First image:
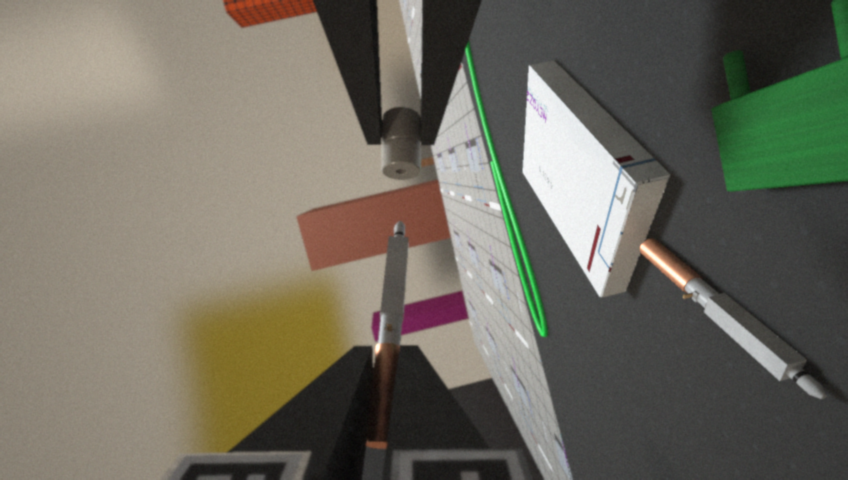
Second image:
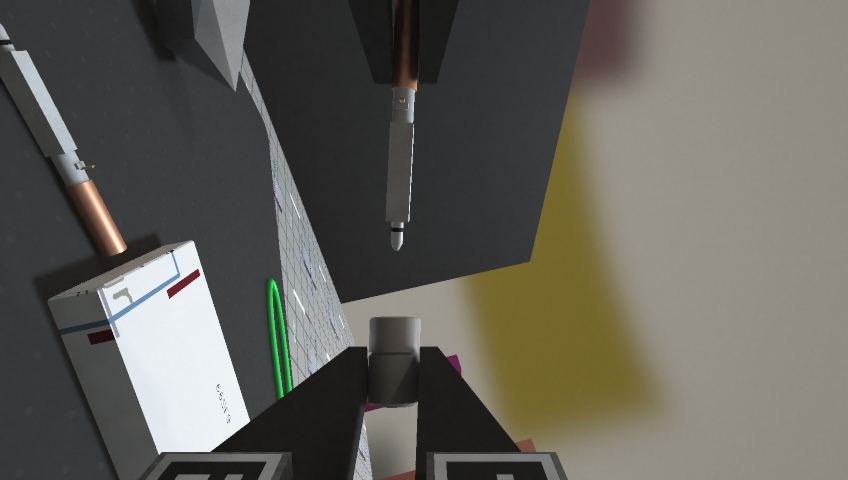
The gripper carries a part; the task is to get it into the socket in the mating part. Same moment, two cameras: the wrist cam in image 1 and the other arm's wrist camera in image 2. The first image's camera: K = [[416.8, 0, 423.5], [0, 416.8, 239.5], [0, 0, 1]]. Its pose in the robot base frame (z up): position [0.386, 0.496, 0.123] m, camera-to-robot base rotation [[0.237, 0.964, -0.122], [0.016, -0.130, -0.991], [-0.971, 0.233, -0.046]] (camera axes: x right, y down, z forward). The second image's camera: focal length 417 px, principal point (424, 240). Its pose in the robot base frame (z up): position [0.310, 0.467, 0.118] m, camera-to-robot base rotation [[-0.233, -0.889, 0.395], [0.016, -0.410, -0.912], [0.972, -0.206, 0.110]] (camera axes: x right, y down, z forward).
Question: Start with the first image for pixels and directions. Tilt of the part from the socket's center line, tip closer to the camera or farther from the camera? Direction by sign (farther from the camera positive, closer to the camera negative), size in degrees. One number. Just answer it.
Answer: 21
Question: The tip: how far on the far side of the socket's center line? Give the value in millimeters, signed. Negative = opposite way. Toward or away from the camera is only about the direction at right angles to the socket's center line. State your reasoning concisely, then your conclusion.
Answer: The first image: tip at (400, 222), socket at (401, 171)
The second image: tip at (396, 250), socket at (395, 318)
Let g be the gap along the axis, d the offset away from the first image's camera, and s the offset to the right in the first image
s ≈ -0.1 mm
In the first image it looks 17.7 mm out along the axis: 0.9 g + 0.44 d = 17.7
In the second image it looks 20.5 mm out along the axis: 1.0 g - 0.07 d - 0.01 s = 20.5
Solving: g = 20.4 mm, d = -1.5 mm
Answer: -1.5
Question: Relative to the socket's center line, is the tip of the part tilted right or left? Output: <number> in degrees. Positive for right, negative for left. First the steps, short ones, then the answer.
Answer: Tip at (400, 222)
50 mm back along its center line: (388, 356)
If it were straight, that would be at (399, 368)
The difference has a component of 10.7 px left
At about 3.31 px/mm, that's 10.7 / 3.31 = 3.2 mm
Its tail end leans asin(3.2 / 50) = 4° that way, so its tip points right
Answer: 4
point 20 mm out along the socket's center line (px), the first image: (400, 222)
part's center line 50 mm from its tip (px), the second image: (404, 81)
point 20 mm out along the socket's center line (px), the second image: (396, 252)
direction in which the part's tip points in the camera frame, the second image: [-0.06, 0.99, 0.11]
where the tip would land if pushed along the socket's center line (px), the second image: (394, 317)
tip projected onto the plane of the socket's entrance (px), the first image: (400, 170)
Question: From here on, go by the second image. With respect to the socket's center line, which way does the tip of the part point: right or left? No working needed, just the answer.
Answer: left
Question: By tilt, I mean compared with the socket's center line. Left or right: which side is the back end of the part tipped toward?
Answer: Right
